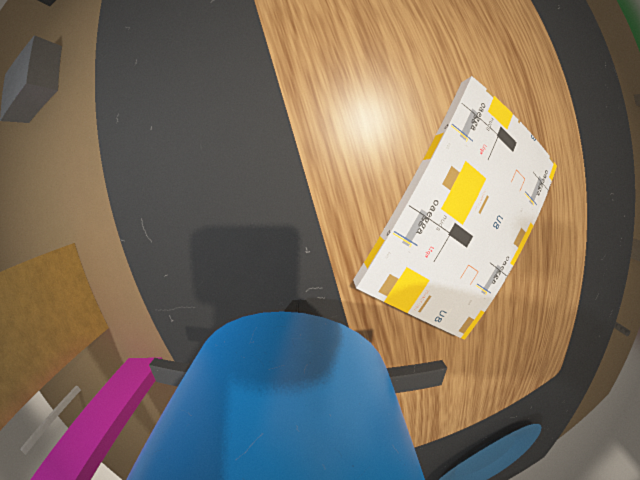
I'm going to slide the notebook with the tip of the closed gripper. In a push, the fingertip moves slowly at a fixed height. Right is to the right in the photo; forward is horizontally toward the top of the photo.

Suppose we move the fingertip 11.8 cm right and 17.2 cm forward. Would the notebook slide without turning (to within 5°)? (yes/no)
yes

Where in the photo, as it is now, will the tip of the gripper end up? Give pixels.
(487, 36)

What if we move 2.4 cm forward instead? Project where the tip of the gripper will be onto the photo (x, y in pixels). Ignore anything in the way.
(298, 267)

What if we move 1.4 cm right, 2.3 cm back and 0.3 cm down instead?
(325, 338)

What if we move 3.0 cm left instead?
(247, 306)
